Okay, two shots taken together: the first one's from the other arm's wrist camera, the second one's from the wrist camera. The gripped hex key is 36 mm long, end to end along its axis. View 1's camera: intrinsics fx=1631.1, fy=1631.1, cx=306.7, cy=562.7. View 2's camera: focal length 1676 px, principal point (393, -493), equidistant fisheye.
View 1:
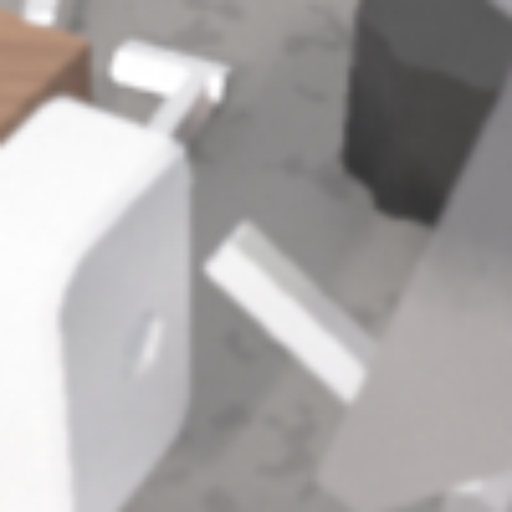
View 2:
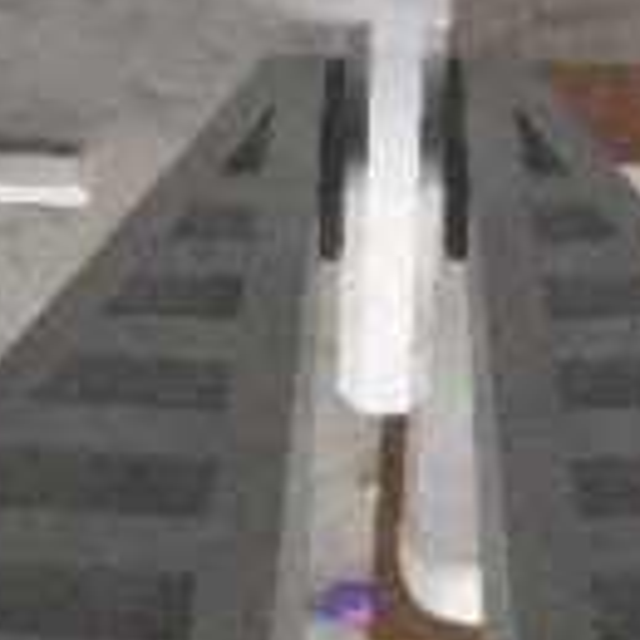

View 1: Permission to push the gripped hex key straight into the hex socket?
No. Swing the gripped hex key's rear end 21° up in the image and 23° towards the camera, pivoting on its tip. Twist it 3° clockwise, as seen from its rear end. Shift the gripped hex key 10.8 mm down in the image and 5.1 mm towards the camera. Then push it straight in.
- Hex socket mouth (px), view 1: (140, 347)
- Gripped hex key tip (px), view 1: (223, 245)
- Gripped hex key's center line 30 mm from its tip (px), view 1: (465, 471)
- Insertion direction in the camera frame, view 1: [-0.89, -0.39, 0.24]
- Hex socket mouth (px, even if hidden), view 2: (543, 361)
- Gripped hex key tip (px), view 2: (383, 393)
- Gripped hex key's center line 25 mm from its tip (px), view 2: (394, 87)
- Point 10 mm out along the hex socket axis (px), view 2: (554, 303)
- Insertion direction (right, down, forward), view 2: [0.00, 0.80, 0.60]
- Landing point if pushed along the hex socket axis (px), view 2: (383, 402)
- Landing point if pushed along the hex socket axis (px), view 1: (205, 238)

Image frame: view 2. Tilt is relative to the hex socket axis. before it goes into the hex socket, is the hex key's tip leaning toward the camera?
yes

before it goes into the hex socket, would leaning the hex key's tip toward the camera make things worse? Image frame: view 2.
yes
